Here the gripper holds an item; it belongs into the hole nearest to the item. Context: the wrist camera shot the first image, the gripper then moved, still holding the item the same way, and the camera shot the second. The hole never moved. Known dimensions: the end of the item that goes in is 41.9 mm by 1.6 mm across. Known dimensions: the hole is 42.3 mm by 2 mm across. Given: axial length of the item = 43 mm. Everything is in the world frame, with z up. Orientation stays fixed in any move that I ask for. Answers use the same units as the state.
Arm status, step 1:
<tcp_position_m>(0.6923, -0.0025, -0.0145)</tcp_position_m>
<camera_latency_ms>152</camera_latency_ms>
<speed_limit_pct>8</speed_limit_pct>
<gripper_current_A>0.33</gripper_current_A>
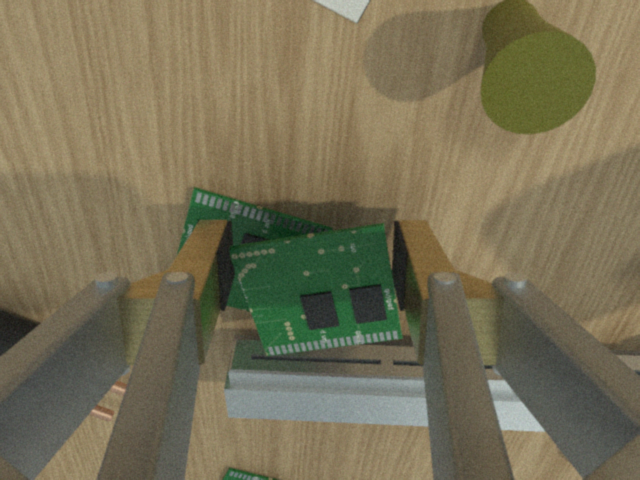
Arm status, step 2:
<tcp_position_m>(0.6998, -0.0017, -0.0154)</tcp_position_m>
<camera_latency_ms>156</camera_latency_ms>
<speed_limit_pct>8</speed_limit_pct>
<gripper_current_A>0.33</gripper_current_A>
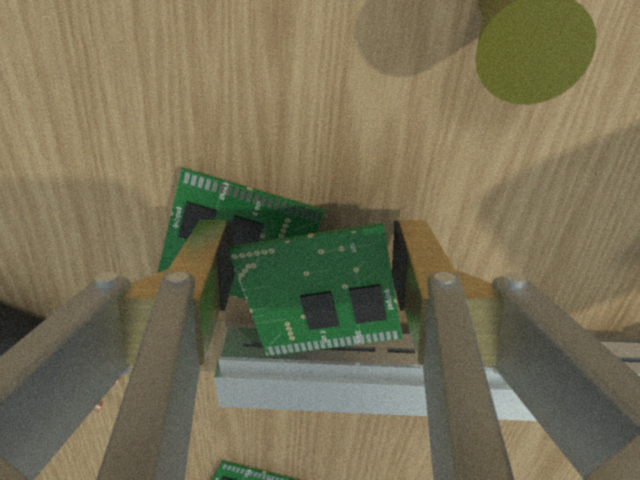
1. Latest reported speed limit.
8%
